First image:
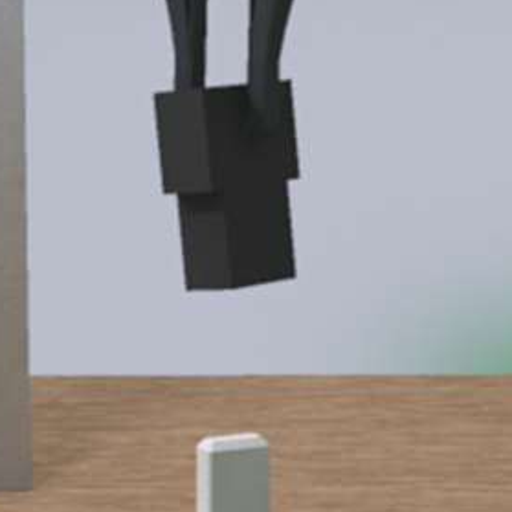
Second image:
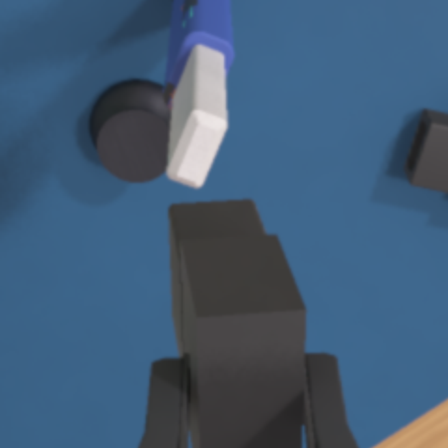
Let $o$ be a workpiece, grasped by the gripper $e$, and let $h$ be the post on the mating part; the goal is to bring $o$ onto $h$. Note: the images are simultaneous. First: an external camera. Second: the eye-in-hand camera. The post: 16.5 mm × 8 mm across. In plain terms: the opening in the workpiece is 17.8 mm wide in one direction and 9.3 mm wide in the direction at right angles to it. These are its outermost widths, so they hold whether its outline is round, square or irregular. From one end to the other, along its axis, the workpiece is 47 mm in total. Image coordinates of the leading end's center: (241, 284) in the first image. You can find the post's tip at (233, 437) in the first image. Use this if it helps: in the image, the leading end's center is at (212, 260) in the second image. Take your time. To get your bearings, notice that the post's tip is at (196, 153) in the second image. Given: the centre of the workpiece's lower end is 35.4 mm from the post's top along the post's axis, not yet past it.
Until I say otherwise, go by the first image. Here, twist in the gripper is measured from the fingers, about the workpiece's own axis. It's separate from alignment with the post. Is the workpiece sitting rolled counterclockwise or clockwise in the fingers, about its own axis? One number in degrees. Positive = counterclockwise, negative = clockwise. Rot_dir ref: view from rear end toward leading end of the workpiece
-1.6
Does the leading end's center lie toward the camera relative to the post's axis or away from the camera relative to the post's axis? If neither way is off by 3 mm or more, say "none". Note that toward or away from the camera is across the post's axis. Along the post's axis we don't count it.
away
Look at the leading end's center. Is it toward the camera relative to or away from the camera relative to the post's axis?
away
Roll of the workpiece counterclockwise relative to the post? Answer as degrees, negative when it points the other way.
22.4
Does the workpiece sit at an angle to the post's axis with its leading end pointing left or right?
right
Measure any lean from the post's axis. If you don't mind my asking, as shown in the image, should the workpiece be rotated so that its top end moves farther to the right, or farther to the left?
Its top end should move 5.4° farther to the right.
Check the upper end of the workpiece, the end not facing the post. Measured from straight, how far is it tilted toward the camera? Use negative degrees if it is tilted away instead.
-3.9°
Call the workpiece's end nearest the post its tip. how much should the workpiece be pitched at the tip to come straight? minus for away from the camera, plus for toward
-3.9°
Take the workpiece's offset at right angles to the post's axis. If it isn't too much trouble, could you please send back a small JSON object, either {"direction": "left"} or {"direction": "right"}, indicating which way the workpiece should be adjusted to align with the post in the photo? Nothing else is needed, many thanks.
{"direction": "left"}
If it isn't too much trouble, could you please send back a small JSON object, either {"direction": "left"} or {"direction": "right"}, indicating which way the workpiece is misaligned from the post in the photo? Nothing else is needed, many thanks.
{"direction": "right"}
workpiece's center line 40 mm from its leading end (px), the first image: (225, 115)
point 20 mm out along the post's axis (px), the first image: (233, 353)
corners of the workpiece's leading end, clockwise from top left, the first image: (183, 291), (249, 279), (298, 277), (233, 290)
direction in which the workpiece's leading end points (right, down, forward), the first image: [0.10, 0.99, 0.12]
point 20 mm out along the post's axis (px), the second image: (195, 193)
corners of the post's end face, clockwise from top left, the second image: (197, 121), (218, 129), (195, 183), (174, 176)
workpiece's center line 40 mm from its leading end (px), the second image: (244, 384)
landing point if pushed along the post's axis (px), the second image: (211, 181)
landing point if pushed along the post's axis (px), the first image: (241, 431)
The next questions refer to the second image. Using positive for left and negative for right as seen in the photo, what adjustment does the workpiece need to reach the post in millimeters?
+3.2 mm
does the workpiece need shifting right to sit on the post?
no
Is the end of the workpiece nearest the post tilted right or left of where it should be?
left
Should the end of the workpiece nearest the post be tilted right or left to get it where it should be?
right
